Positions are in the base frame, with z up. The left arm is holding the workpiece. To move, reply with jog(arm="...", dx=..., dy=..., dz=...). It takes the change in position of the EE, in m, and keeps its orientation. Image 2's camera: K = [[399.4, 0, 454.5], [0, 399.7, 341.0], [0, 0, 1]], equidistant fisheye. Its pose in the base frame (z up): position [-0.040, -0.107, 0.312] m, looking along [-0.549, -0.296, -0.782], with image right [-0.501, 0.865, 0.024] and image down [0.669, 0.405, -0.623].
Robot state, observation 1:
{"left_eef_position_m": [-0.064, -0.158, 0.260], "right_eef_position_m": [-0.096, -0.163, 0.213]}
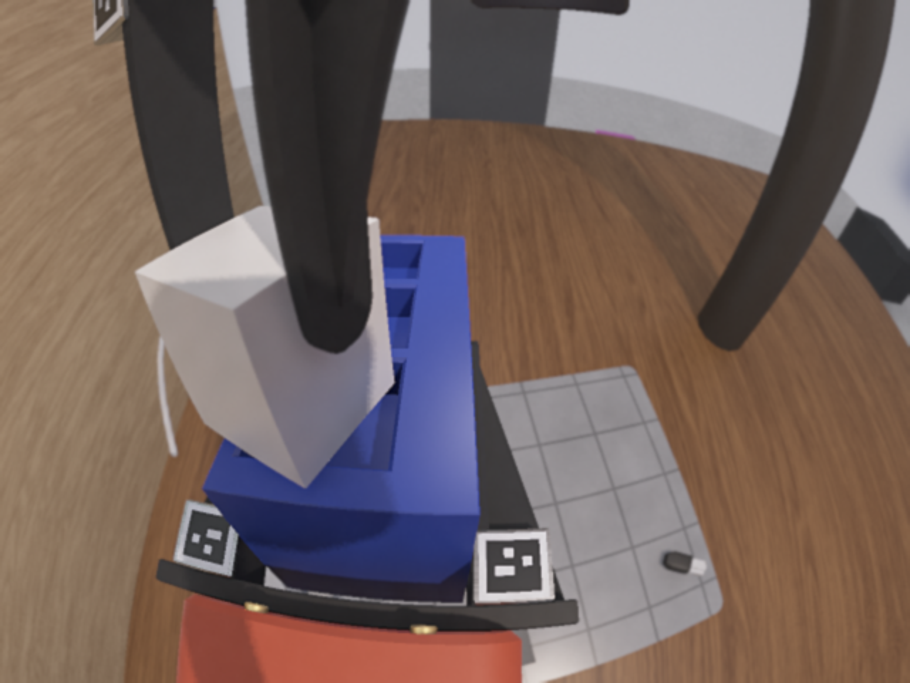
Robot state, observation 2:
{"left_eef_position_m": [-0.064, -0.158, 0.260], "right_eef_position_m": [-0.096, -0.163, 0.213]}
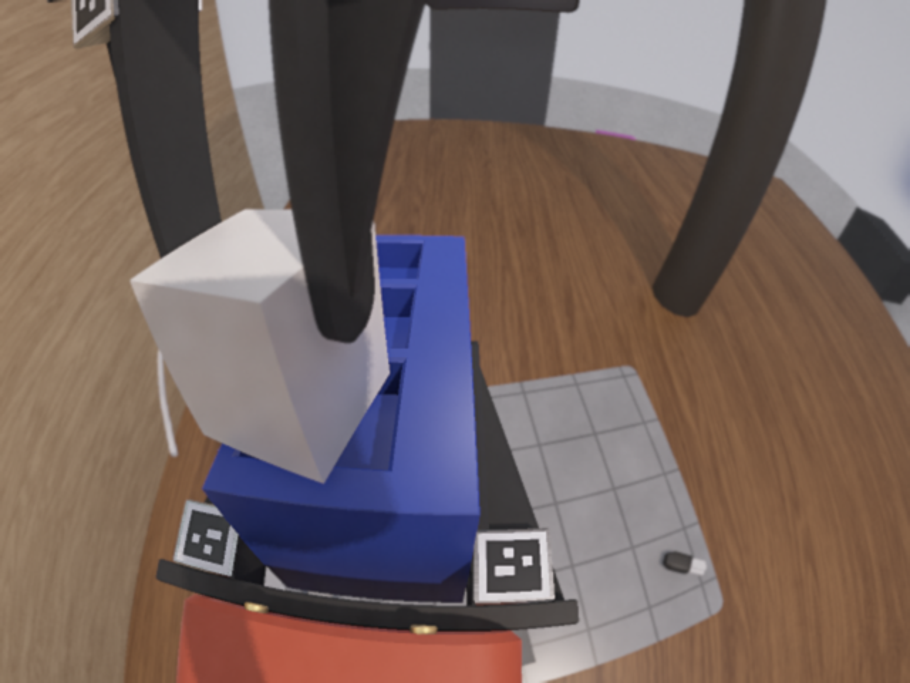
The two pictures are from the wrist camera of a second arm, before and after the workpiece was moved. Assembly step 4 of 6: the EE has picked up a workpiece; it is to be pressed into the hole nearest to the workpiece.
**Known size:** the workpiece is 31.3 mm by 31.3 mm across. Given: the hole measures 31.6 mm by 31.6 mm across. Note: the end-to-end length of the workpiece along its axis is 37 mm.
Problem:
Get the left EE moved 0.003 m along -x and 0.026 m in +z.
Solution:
jog(arm="left", dx=-0.003, dy=0.000, dz=0.026)
